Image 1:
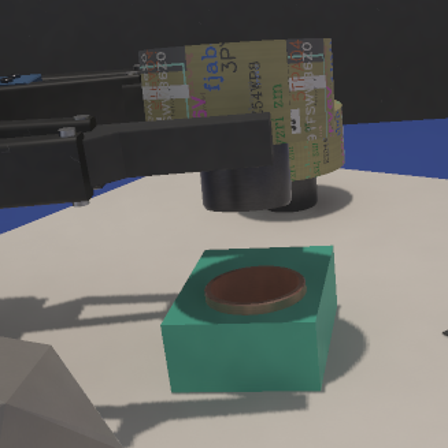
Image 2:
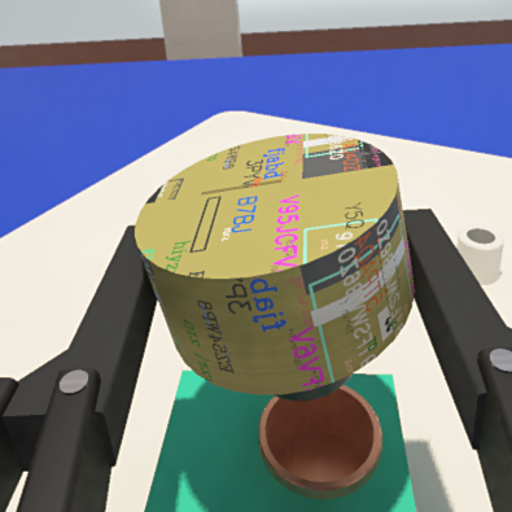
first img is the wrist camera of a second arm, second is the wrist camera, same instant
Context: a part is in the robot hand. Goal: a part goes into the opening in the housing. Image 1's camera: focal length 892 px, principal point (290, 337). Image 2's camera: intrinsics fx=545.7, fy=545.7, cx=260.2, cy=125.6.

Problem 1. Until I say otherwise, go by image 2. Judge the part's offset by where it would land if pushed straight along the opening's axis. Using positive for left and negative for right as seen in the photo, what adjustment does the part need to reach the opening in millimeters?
-3 mm
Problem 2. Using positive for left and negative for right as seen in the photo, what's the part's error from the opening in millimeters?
+3 mm
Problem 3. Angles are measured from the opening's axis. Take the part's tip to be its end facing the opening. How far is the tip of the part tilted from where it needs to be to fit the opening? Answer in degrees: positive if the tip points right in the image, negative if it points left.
+9°
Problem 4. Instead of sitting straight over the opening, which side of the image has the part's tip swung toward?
Right
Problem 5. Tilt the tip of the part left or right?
Left
